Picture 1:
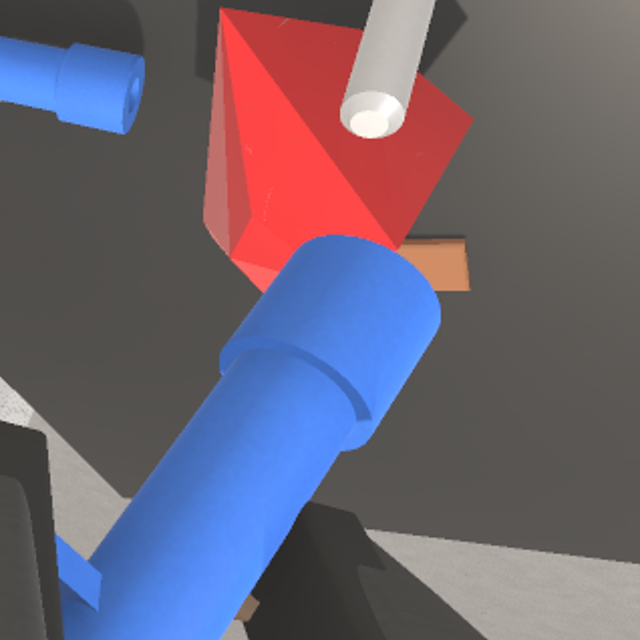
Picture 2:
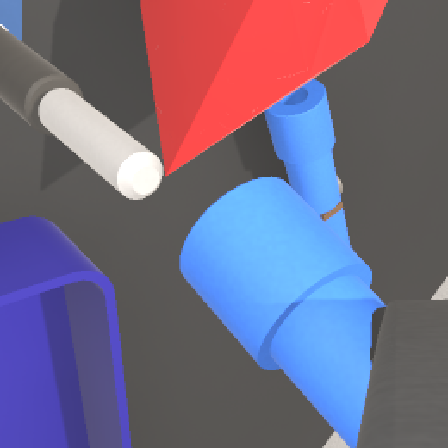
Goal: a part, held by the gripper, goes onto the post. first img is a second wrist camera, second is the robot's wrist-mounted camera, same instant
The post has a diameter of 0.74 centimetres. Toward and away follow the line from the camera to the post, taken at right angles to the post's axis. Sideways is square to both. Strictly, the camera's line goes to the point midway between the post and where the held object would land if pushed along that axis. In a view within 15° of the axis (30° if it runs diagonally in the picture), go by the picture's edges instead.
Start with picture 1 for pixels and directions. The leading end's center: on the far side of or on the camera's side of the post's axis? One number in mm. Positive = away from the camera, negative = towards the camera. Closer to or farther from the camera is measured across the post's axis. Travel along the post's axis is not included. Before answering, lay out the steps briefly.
Picture 1: leading end at (362, 293), post at (369, 124)
Picture 2: leading end at (236, 231), post at (145, 180)
Let g be the gap along the axis, d the offset away from picture 1's camera, and s the offset to the right in picture 1
s ≈ 4.1 mm
In picture 1 it looks 17.1 mm out along the axis: 0.7 g + 0.71 d - 0.02 s = 17.1
In picture 2 it looks -2.3 mm across the axis (down is positive): -0.95 d - 0.3 s = -2.3
Solving: g = 23.4 mm, d = 1.1 mm
=> 1.1
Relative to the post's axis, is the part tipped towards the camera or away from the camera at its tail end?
towards
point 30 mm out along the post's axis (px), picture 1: (311, 329)
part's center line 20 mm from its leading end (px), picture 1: (269, 428)
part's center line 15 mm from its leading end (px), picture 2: (314, 316)
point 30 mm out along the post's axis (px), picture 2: (272, 284)
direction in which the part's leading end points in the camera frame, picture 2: [-0.64, -0.70, 0.32]
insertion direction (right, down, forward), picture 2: [-0.64, -0.54, 0.54]
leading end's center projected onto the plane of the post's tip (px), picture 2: (139, 154)
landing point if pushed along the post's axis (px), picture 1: (403, 136)
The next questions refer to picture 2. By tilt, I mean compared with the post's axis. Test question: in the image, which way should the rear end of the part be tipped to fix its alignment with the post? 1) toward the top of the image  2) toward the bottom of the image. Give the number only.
1
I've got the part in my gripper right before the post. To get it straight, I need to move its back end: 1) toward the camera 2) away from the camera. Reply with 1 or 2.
1
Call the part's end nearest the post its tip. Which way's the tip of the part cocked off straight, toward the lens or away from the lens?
Toward
